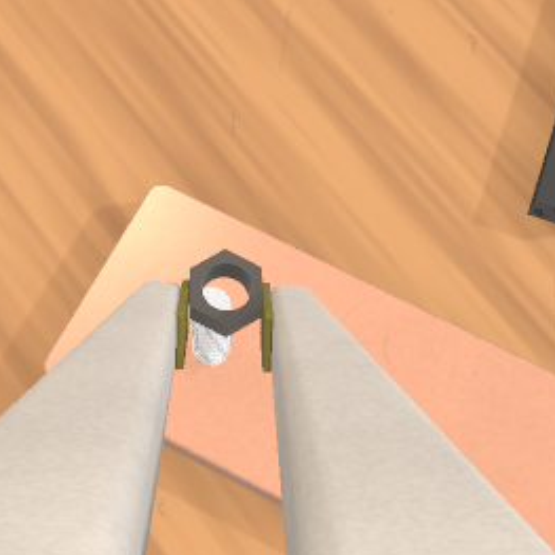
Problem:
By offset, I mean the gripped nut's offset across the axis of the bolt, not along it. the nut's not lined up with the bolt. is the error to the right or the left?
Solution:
to the right
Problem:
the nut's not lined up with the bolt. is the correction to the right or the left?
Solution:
to the left
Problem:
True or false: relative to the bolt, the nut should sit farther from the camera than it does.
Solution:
True
